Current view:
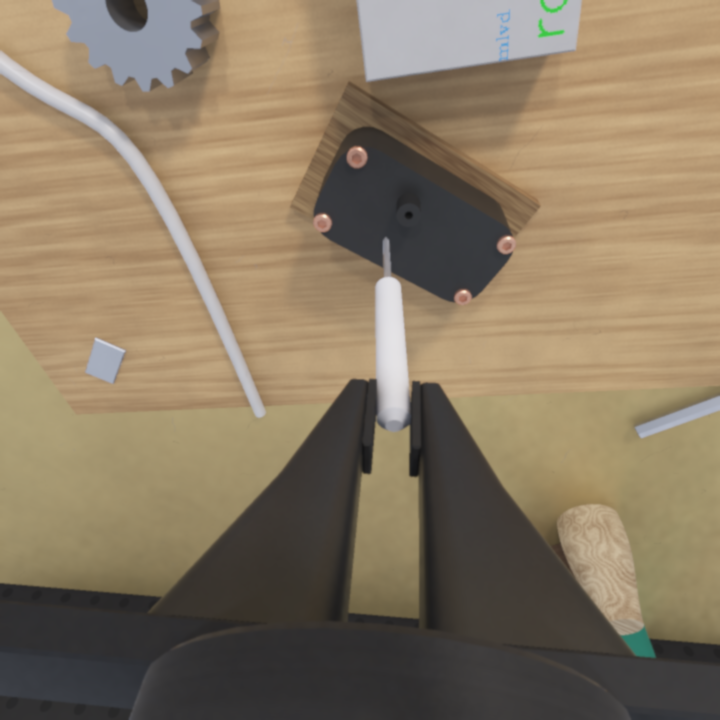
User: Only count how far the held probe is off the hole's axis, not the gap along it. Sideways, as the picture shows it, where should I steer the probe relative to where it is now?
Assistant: Further right
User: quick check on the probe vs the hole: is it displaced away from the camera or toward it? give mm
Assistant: away from the camera, 6 mm
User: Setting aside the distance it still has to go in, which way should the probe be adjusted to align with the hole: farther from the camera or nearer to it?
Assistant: Nearer
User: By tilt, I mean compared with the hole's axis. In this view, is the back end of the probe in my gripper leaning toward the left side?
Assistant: No
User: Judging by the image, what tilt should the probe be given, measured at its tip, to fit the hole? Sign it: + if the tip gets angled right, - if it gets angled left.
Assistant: 2°
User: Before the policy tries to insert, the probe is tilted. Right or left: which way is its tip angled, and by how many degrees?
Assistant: Left, 2 degrees
